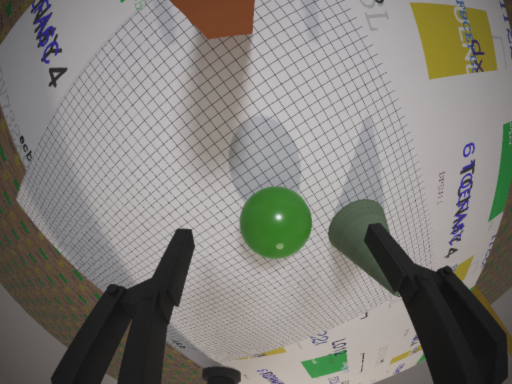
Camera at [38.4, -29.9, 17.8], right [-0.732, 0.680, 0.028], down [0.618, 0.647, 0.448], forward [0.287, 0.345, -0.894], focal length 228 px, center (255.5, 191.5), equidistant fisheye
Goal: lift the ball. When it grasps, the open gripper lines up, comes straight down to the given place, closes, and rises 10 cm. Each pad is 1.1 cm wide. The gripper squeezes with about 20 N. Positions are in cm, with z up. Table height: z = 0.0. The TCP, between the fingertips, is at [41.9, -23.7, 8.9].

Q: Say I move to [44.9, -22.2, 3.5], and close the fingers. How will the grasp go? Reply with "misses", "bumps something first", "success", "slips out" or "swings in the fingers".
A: success

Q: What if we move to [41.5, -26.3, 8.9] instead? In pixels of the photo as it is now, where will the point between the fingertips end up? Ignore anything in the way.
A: [253, 198]

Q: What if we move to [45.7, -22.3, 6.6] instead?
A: [248, 257]
